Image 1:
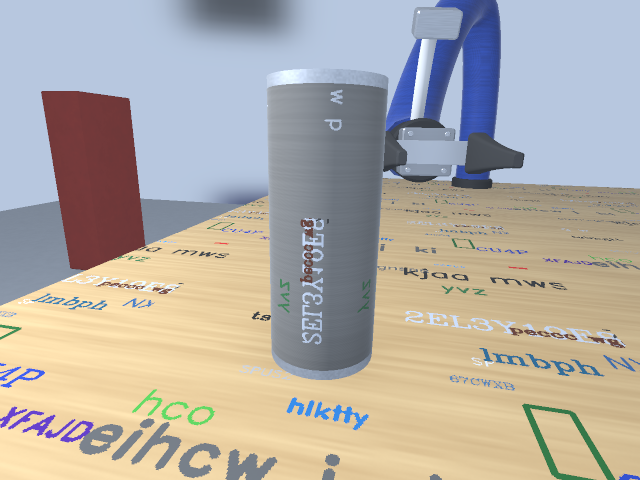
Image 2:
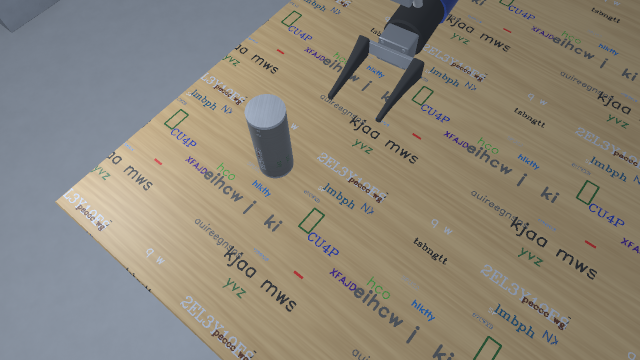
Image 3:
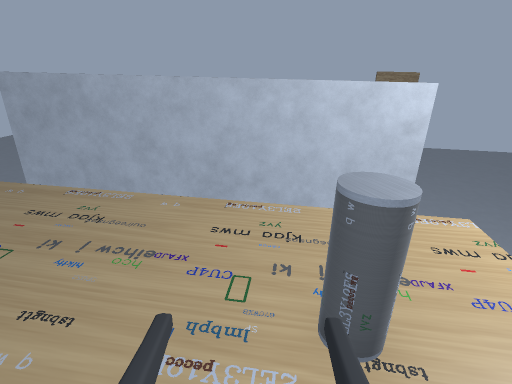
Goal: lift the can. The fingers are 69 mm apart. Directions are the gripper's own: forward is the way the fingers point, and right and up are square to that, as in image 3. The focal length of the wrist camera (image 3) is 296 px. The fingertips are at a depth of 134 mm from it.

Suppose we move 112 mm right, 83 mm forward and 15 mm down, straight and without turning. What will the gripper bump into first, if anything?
The can

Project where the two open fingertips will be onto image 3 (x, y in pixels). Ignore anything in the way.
[357, 251] and [452, 253]
